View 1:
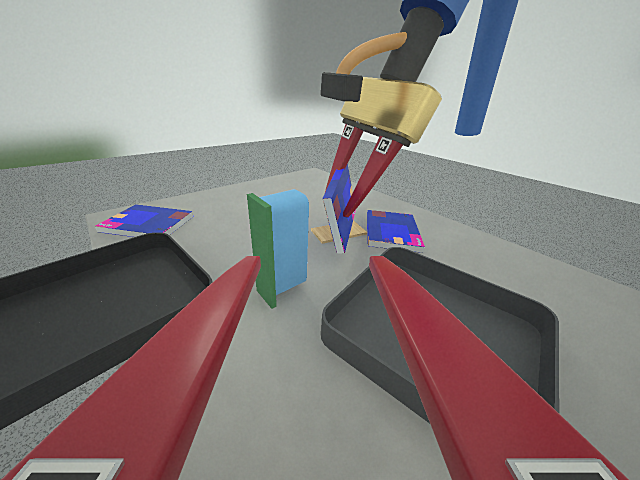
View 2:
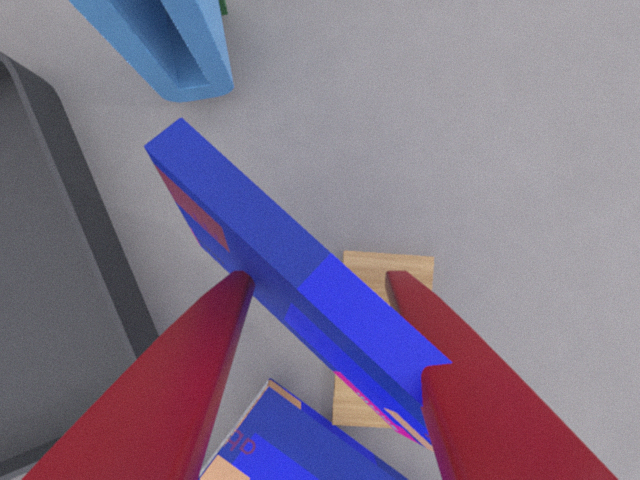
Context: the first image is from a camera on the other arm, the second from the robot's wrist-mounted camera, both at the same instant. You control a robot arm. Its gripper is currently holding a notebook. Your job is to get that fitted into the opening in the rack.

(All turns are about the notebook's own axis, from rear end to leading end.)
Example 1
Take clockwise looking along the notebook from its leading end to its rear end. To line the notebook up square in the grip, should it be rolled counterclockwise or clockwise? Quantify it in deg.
11° clockwise
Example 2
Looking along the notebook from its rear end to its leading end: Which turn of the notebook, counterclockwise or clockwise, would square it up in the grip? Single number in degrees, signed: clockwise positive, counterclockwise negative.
-11
